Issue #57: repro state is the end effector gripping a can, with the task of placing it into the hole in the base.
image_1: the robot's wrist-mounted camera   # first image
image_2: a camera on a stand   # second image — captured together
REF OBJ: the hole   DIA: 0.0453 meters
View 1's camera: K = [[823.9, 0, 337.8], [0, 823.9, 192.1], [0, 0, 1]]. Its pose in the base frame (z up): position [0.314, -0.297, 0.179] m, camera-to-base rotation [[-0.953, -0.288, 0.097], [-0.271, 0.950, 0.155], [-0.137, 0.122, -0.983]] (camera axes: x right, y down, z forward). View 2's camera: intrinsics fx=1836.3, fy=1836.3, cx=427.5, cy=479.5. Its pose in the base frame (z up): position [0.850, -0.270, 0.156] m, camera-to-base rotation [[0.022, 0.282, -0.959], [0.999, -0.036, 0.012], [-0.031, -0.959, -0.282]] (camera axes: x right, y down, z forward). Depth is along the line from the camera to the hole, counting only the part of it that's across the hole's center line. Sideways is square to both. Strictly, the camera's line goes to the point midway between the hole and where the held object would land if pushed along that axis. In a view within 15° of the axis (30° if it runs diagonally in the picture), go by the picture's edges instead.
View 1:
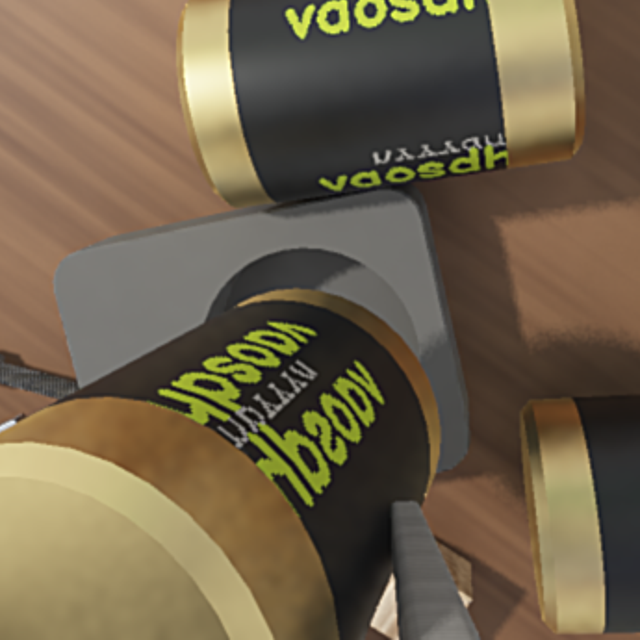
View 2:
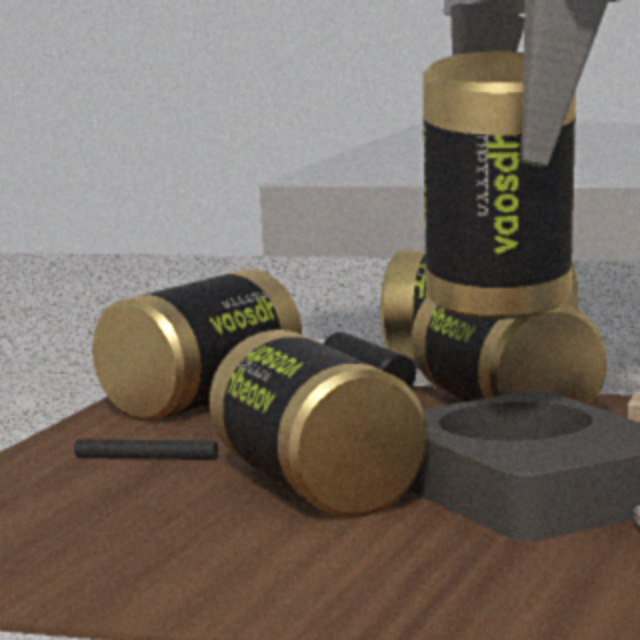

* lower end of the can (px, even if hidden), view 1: [309, 418]
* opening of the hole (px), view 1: [308, 357]
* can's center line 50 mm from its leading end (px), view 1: [148, 591]
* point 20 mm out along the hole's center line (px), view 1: [289, 392]
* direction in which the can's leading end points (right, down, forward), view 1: [0.29, -0.09, 0.95]
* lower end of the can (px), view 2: [498, 296]
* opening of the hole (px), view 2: [515, 420]
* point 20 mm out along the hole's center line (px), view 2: [514, 354]
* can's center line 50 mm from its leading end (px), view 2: [499, 127]
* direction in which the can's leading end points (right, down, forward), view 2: [0.01, 0.90, 0.43]
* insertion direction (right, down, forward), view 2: [0.03, 0.96, 0.28]
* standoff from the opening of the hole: 36.2 mm
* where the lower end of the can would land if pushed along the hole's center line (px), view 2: [500, 416]
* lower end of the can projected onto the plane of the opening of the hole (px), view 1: [340, 348]

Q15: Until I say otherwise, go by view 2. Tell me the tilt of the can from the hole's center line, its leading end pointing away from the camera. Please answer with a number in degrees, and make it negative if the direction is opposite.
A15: 9

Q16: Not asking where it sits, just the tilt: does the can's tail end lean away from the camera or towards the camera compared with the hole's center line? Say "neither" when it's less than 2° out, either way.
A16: towards

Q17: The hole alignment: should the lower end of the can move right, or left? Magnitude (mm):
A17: right, 4.2 mm

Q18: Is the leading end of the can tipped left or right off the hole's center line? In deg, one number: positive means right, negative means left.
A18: -1

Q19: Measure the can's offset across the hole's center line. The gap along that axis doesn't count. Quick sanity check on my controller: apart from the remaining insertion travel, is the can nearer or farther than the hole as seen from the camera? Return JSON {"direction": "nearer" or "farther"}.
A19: {"direction": "farther"}

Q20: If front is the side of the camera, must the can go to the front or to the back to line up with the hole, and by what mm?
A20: To the front, 5.5 mm.

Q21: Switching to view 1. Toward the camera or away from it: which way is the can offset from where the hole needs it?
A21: Toward

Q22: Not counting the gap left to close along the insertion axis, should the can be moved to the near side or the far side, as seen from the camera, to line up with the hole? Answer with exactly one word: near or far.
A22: far
